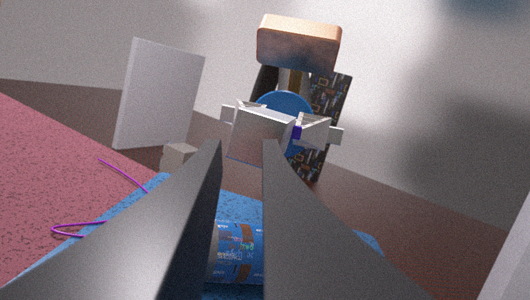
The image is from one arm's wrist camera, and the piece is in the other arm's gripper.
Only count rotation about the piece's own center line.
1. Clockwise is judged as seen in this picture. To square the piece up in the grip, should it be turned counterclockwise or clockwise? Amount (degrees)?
Counterclockwise, 6°
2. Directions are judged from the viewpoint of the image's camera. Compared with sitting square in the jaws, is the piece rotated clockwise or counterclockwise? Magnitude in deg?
Clockwise, 6°
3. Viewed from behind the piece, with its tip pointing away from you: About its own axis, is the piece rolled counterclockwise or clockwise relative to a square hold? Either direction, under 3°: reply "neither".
Counterclockwise
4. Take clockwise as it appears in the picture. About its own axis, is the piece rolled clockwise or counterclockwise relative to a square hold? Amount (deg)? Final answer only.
Clockwise, 6°
